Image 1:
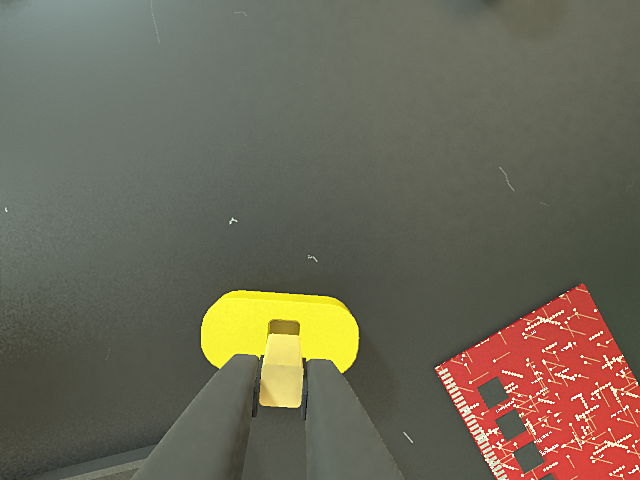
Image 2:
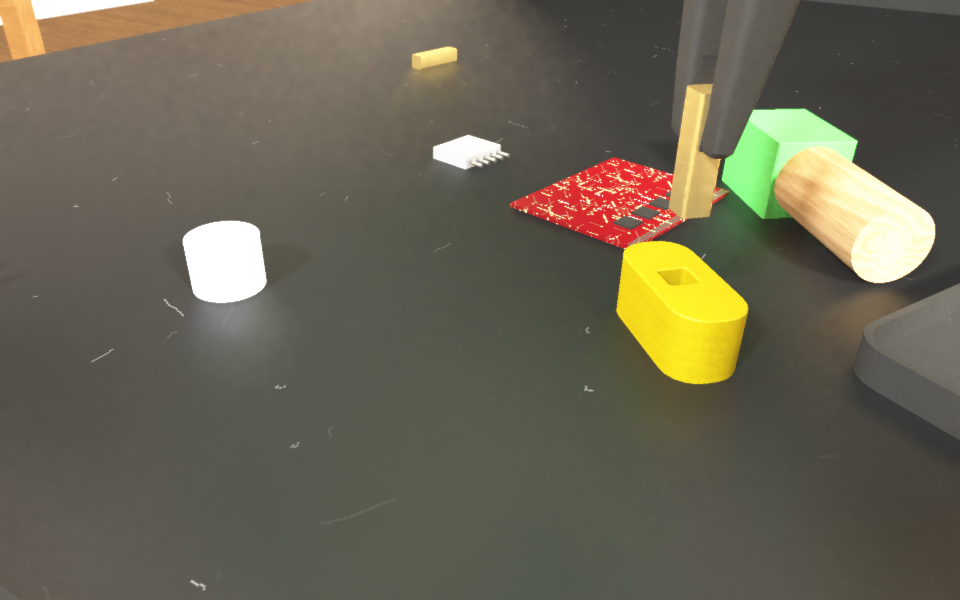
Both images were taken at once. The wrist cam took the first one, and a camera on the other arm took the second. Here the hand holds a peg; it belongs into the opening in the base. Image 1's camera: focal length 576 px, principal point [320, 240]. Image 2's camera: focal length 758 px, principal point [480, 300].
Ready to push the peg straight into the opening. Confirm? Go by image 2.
Yes. It's lined up and straight, so guide it straight in.
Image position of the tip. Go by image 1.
[283, 350]
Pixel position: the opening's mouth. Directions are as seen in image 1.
[284, 336]
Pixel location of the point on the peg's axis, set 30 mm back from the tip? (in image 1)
[281, 378]
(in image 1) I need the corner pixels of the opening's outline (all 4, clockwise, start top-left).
[269, 319], [300, 322], [298, 352], [267, 350]
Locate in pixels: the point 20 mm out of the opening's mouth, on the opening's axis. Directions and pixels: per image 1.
[283, 349]
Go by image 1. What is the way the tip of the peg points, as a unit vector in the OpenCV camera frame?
[-0.05, -0.03, 1.00]
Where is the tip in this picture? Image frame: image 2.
[689, 211]
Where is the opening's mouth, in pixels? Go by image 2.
[678, 275]
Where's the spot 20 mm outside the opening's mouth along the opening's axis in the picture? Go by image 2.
[688, 217]
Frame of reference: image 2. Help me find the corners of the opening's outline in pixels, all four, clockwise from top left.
[656, 270], [685, 266], [701, 281], [671, 285]
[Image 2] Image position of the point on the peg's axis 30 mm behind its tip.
[705, 112]
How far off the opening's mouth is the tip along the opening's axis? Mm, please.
22.0 mm
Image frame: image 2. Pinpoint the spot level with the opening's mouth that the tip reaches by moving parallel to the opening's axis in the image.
[678, 275]
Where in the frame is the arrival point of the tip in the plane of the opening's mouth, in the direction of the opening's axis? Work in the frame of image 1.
[284, 336]
